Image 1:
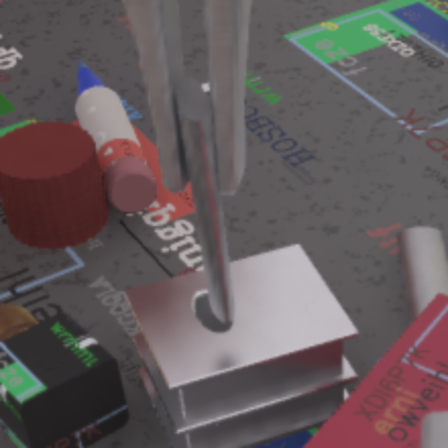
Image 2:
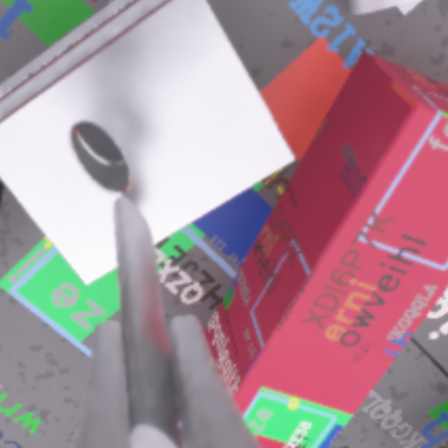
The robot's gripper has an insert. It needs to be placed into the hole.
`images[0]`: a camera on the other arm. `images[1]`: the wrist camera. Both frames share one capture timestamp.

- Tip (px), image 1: x=221, y=301
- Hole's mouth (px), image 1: x=212, y=311
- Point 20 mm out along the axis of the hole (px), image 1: x=205, y=249
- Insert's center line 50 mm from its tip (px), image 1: x=197, y=137
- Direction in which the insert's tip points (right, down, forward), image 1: [0.01, 0.57, 0.82]
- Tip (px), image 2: x=133, y=227
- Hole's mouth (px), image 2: x=101, y=159
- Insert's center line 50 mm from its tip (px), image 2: x=153, y=409
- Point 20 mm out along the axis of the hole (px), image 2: x=103, y=201
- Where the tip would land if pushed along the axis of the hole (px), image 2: x=130, y=201
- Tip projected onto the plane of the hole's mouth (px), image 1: x=225, y=337
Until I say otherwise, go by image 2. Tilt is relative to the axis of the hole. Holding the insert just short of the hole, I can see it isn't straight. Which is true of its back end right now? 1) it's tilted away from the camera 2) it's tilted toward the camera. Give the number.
1
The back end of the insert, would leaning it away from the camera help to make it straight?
No
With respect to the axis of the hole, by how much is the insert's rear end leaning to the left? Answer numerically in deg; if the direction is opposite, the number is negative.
0
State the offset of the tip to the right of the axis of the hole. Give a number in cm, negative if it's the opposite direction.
0.51
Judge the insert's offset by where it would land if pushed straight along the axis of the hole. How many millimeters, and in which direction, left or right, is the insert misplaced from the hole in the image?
5.1 mm, right
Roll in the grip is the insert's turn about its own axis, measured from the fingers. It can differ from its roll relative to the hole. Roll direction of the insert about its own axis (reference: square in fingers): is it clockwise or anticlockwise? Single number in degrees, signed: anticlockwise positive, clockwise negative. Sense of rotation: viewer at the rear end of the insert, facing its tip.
21
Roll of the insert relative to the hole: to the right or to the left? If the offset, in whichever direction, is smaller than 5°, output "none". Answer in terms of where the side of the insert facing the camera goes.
Right
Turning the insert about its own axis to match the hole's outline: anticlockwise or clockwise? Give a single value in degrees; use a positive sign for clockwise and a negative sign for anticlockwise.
-9
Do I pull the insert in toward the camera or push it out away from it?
Pull it in toward the camera, 9.9 mm.
